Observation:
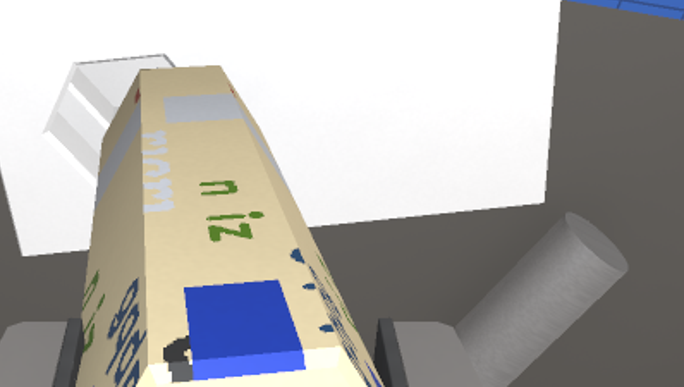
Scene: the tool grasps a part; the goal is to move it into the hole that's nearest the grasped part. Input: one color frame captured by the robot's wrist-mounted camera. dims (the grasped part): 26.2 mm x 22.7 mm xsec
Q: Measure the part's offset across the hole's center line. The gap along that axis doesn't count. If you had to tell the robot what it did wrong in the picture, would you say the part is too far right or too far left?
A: I'd say it's too far right.
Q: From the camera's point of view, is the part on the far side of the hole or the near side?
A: The near side
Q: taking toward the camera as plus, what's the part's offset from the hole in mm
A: +3 mm
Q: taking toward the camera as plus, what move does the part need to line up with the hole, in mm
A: -3 mm
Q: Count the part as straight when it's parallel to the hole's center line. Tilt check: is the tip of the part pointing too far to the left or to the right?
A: left
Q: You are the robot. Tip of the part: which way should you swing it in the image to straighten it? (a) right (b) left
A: a
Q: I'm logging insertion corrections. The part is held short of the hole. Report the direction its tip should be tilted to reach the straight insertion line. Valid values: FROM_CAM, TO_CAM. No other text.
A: TO_CAM
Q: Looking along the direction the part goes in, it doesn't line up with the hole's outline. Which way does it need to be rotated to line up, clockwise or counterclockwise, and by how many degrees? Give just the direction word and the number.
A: counterclockwise 5
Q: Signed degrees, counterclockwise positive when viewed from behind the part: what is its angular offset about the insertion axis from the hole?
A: -5
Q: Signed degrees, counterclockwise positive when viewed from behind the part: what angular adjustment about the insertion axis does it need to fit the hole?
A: +5
